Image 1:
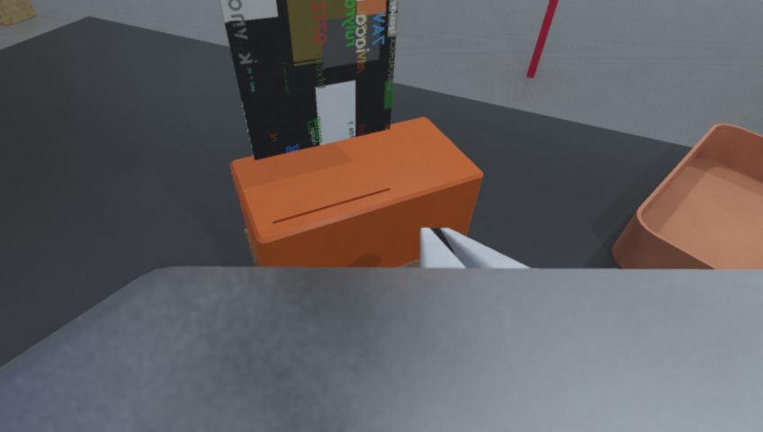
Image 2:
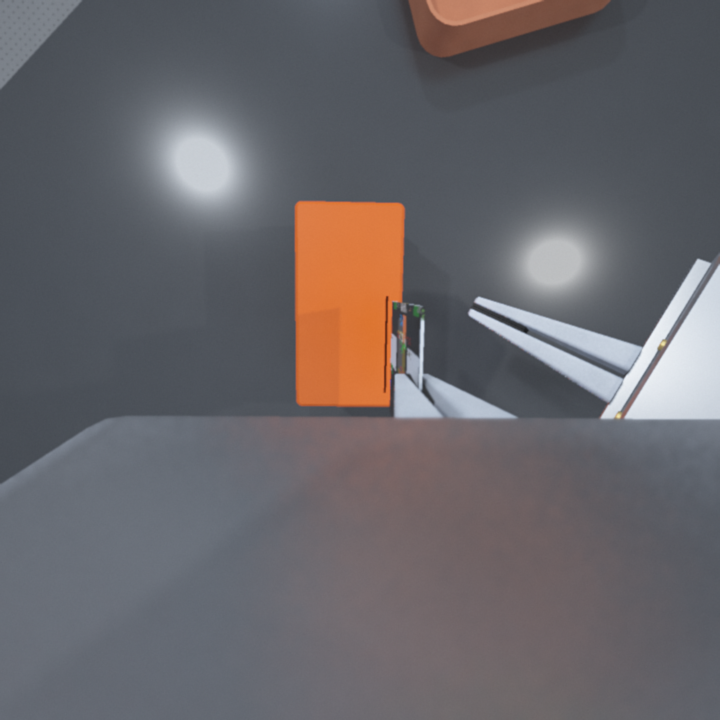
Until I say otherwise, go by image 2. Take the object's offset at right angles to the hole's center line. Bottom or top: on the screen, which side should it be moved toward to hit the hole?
top
